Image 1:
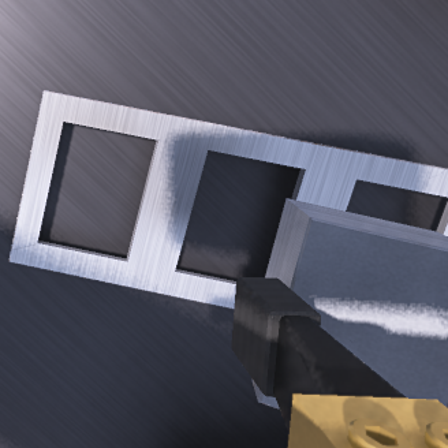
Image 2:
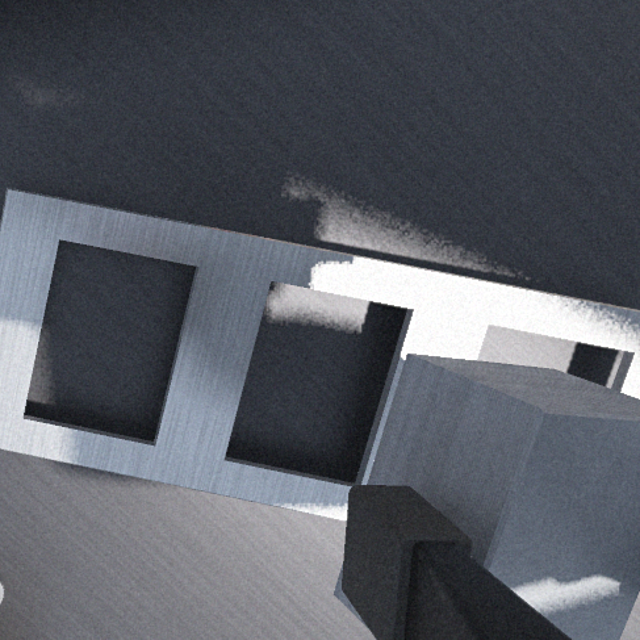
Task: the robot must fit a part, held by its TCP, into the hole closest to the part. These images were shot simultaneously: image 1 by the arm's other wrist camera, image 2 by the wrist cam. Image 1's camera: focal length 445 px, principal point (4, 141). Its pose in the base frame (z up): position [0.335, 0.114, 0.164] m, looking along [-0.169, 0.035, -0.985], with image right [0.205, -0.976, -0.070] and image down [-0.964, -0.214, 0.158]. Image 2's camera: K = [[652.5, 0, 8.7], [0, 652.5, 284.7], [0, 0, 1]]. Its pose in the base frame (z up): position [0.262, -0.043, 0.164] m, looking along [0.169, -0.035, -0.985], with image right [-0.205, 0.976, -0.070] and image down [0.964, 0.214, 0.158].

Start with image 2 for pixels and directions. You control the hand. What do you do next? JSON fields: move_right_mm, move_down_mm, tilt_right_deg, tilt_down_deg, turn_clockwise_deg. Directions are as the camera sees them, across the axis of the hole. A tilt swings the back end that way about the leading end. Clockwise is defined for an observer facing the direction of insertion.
{"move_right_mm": -0.1, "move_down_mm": 0.7, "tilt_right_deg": -17, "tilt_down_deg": -5, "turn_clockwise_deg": 1}
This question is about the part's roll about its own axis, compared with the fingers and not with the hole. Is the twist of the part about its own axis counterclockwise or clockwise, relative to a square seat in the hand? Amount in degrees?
11° clockwise
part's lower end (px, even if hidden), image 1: (333, 296)
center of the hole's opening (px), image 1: (238, 222)
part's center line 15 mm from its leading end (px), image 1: (356, 324)
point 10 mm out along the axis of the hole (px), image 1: (251, 231)
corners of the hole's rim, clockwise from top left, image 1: (208, 150), (305, 169), (267, 291), (174, 271)
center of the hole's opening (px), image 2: (316, 387)
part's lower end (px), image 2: (440, 480)
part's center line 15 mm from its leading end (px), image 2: (528, 533)
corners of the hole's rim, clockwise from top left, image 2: (271, 281), (414, 309), (360, 488), (224, 460)
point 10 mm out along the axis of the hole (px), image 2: (333, 400)
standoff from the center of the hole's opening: 52.1 mm
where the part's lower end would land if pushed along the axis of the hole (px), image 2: (317, 384)
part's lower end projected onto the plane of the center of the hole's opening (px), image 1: (238, 223)
